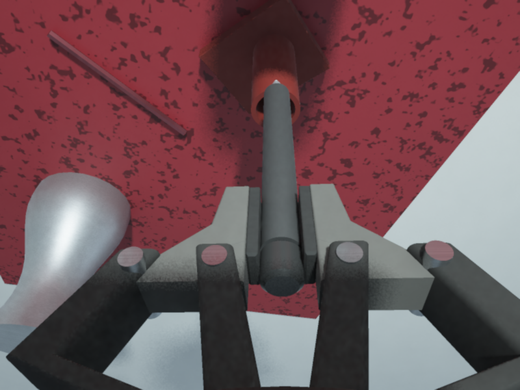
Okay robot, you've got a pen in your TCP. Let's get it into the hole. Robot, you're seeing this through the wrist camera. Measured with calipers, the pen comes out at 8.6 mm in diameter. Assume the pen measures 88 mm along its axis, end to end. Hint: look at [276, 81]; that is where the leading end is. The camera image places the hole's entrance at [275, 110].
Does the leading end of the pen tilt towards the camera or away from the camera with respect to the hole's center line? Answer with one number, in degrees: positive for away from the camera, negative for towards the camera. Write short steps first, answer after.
Leading end at [276, 81]
50 mm back along its center line: [278, 165]
If it were straight, that would be at [279, 182]
The difference has a component of 16.1 px towards the camera
At about 2.61 px/mm, that's 16.1 / 2.61 = 6.2 mm
Its tail end leans asin(6.2 / 50) = 7° that way, so its leading end points away from the camera
So: 7
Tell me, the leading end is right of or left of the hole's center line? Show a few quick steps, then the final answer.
Leading end at [276, 81], hole at [275, 110]
Gap along the axis ≈ 3.8 mm
Pushed straight in, it lands at [276, 75]
Its miss has a component of 1.6 px right
Scale that way ≈ 2.63 px/mm
Offset = 1.6 / 2.63 = 0.6 mm
So: Right
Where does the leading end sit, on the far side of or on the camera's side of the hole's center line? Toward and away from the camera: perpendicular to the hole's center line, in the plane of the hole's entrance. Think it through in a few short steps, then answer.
Leading end at [276, 81], hole at [275, 110]
Gap along the axis ≈ 3.8 mm
Pushed straight in, it lands at [276, 75]
Its miss has a component of 34.9 px towards the camera
Scale that way ≈ 2.25 px/mm
Offset = 34.9 / 2.25 = 15.5 mm
So: Camera's side
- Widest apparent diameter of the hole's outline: 39 px
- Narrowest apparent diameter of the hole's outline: 32 px
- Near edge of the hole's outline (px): [275, 93]
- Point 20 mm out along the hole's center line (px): [276, 143]
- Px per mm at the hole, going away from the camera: 2.1
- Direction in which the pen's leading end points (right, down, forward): [0.03, -0.66, 0.75]
